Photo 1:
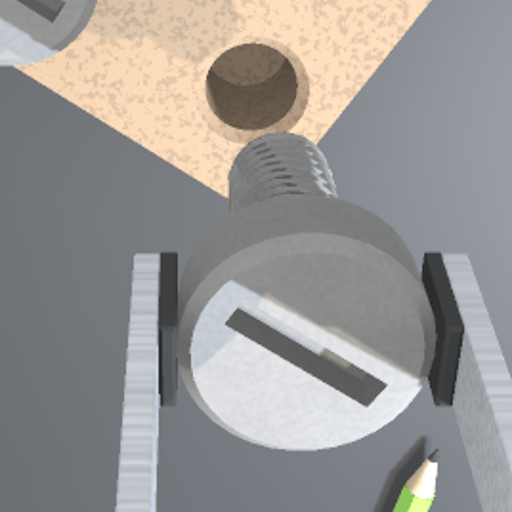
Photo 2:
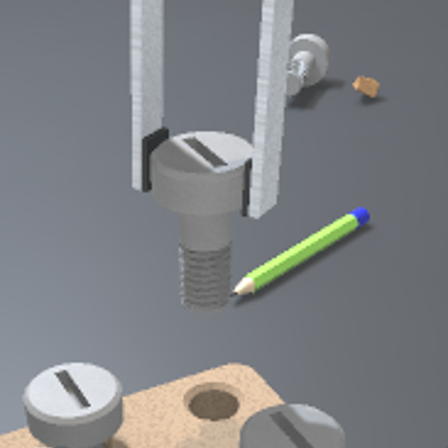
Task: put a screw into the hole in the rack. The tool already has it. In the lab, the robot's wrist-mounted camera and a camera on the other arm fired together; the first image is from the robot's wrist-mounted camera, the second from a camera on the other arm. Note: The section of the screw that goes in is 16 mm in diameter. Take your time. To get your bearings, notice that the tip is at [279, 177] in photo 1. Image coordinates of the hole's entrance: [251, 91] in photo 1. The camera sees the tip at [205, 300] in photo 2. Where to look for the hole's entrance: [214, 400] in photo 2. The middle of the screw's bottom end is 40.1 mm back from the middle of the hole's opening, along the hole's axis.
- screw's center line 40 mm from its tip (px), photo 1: [300, 314]
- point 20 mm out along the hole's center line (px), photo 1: [257, 133]
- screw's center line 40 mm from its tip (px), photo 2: [204, 181]
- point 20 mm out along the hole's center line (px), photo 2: [214, 352]
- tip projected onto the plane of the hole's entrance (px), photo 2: [206, 400]
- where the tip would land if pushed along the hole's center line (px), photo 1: [264, 85]
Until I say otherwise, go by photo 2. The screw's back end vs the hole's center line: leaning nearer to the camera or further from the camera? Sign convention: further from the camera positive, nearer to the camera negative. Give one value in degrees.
0
